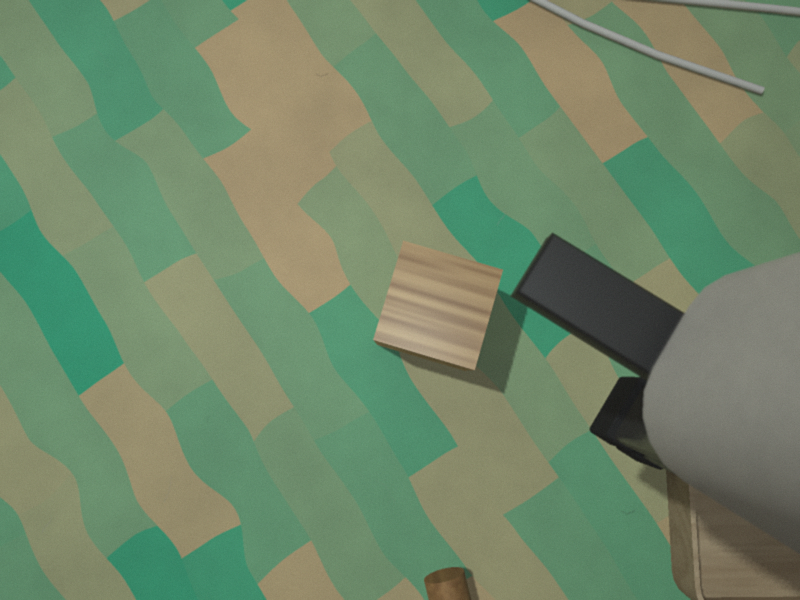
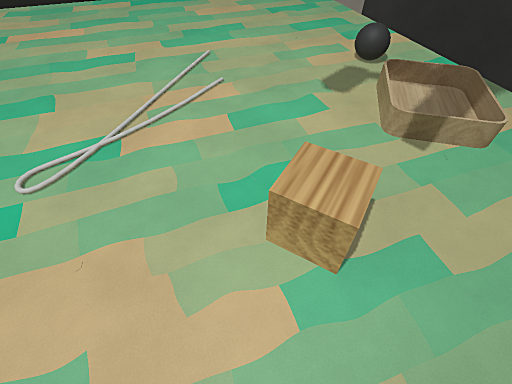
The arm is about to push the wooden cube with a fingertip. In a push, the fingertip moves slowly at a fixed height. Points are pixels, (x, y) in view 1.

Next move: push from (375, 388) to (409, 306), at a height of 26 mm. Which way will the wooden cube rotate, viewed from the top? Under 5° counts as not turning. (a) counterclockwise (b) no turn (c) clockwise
c

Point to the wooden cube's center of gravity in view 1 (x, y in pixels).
(435, 309)
